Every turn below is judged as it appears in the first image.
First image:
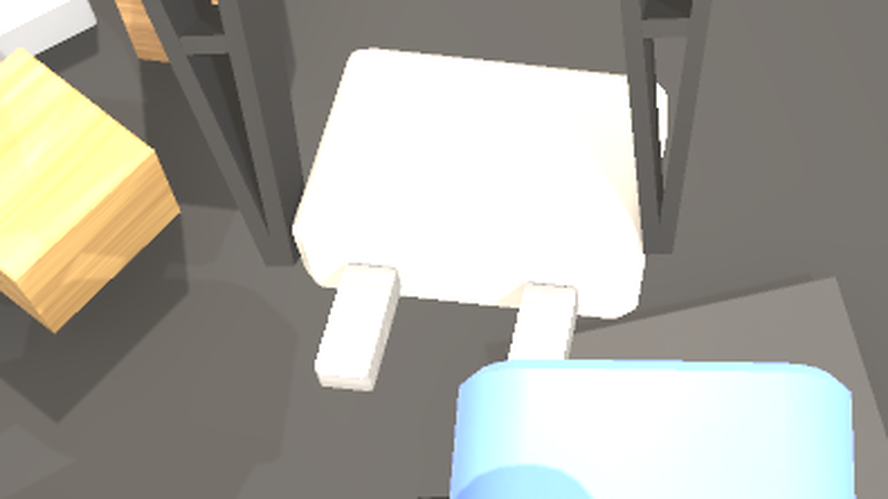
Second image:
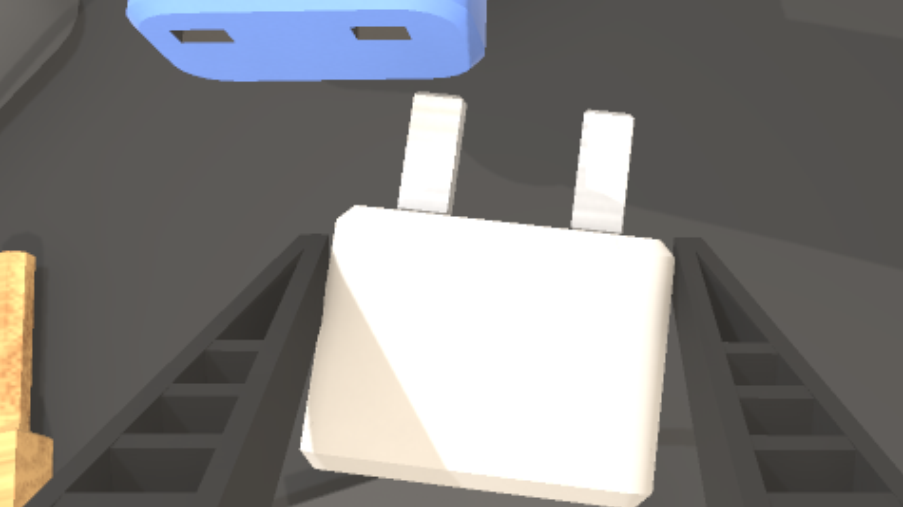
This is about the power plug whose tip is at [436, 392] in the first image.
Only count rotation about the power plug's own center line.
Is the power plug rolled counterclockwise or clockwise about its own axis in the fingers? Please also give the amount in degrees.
5° clockwise

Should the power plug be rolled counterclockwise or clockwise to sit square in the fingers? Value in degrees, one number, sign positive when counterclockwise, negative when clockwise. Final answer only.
5
